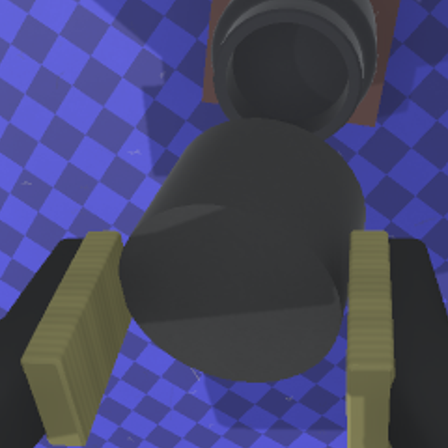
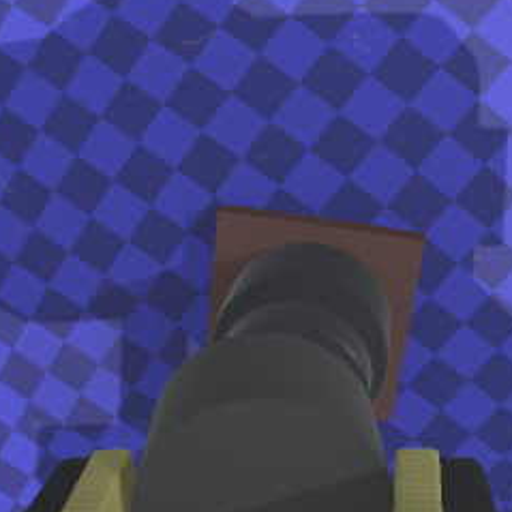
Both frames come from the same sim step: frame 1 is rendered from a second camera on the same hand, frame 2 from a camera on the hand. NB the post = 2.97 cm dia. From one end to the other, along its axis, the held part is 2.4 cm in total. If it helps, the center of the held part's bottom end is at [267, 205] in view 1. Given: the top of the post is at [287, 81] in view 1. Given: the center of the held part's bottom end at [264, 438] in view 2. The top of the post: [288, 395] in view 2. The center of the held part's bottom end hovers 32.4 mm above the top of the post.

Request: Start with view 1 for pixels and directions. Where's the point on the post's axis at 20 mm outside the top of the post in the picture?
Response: [276, 120]
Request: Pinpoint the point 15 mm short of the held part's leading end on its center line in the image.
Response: [243, 261]
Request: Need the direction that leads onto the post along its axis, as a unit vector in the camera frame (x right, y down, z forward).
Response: [0.00, -0.56, 0.83]
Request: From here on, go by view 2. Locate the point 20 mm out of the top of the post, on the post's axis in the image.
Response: [274, 452]
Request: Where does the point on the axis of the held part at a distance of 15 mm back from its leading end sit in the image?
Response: [263, 486]
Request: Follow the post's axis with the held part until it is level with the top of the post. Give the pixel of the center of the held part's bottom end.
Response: [289, 346]
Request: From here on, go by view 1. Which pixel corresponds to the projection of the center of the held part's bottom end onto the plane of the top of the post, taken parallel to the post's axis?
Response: [284, 127]
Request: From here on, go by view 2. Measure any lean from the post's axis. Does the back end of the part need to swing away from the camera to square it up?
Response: Yes
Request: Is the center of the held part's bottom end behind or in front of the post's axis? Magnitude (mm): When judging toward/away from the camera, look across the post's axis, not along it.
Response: 9.7 mm in front
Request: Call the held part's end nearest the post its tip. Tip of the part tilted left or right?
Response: Left
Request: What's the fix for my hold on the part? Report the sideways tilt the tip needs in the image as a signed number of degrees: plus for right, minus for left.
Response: 6°
